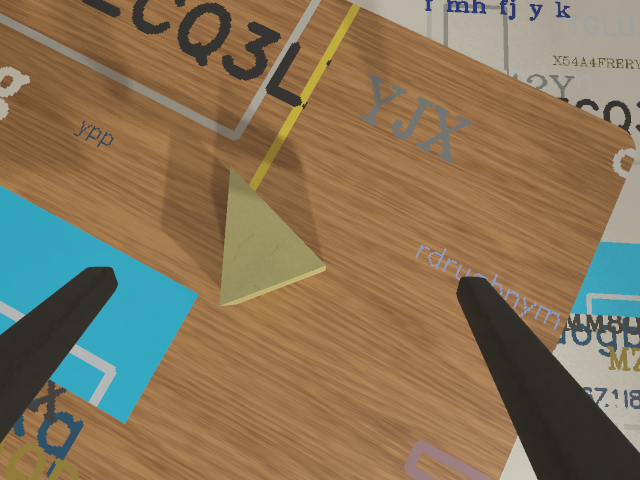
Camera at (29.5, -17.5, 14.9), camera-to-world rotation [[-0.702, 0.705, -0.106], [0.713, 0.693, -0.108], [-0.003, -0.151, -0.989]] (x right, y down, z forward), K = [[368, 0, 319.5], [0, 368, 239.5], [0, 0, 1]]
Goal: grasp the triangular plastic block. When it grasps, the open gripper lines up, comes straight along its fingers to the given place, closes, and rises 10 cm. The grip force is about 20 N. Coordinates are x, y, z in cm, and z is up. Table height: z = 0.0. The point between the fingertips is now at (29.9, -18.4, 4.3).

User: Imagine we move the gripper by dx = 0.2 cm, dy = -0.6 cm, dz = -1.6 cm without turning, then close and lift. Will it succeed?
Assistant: No

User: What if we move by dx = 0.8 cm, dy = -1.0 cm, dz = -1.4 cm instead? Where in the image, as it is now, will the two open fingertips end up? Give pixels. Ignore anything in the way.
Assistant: (101, 276) and (403, 284)

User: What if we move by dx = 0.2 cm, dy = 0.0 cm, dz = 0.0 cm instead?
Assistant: (109, 282) and (452, 292)

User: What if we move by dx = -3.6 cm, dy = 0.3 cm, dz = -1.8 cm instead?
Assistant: (229, 211) and (514, 219)

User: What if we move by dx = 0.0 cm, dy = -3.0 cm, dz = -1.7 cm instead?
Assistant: (85, 217) and (373, 225)

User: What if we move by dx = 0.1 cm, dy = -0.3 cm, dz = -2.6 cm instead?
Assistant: (148, 276) and (422, 283)

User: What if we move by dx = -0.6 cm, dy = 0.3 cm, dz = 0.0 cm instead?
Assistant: (139, 269) and (480, 278)

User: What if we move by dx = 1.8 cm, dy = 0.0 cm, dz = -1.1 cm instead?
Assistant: (89, 320) and (406, 329)

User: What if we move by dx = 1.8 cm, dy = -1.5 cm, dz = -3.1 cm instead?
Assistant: (99, 287) and (365, 294)
